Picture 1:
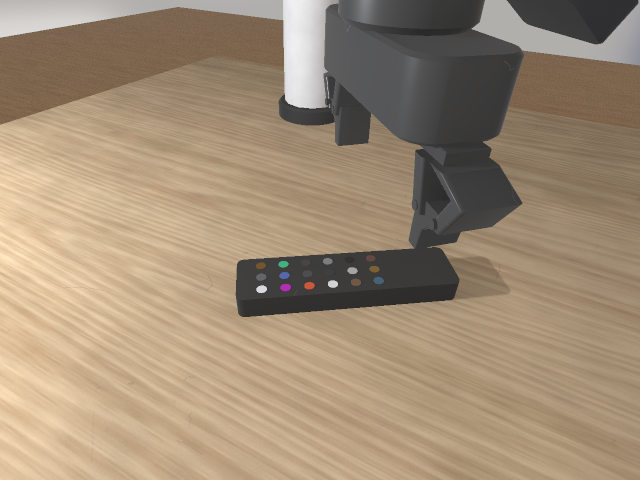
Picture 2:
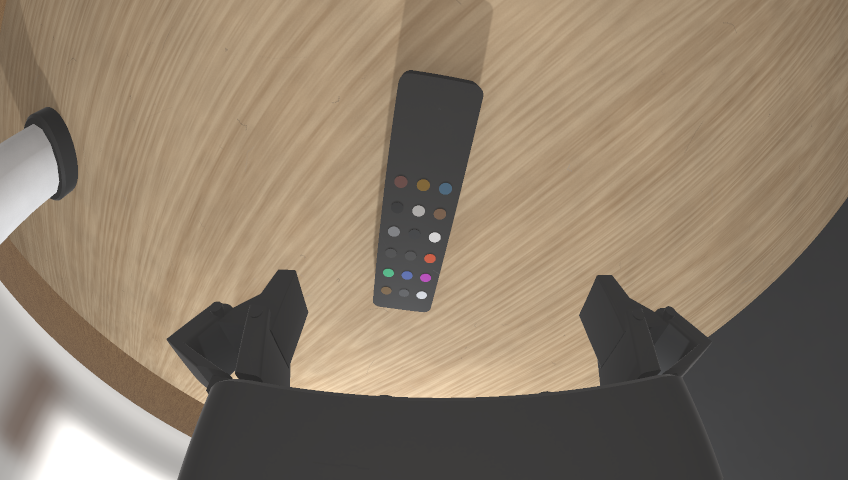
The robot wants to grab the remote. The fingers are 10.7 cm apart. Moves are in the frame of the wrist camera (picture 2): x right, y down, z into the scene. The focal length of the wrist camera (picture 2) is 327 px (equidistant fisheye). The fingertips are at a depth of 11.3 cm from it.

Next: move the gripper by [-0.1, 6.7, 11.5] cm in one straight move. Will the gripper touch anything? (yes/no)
no

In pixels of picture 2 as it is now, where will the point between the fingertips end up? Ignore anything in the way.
[435, 360]

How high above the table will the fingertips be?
3.8 cm

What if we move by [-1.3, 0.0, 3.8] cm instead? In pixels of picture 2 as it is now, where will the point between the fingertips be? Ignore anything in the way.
[416, 283]
